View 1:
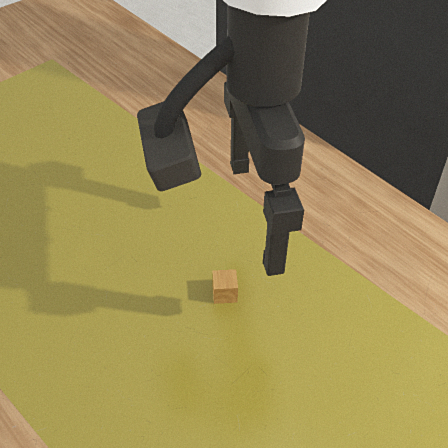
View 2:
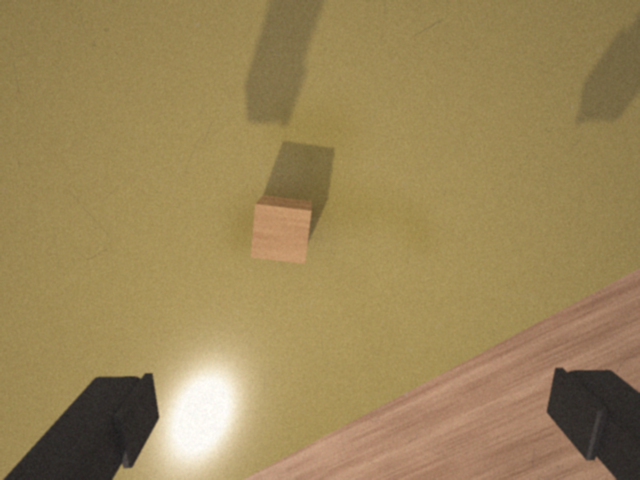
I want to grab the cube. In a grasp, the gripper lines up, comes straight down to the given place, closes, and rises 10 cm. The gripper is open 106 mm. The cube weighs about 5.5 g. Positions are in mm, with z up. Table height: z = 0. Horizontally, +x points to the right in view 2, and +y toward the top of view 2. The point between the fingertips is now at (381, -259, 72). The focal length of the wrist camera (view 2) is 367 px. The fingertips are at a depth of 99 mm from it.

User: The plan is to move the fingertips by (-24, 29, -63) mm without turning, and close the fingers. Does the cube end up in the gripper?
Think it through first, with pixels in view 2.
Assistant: Open fingertips: (153, 230) and (411, 227)
Their height above the table: 9 mm
Way in: clear.
The fingers overlap it by 12 mm from their tips.
Width at the pads: 22 mm
Once gripped, the pads press on it head-on.
Weight: about 5.5 g
Center of mass: (282, 227), 1 mm horizontally from the middle of where it's gripped
The pads can hold that.
Answer: Yes
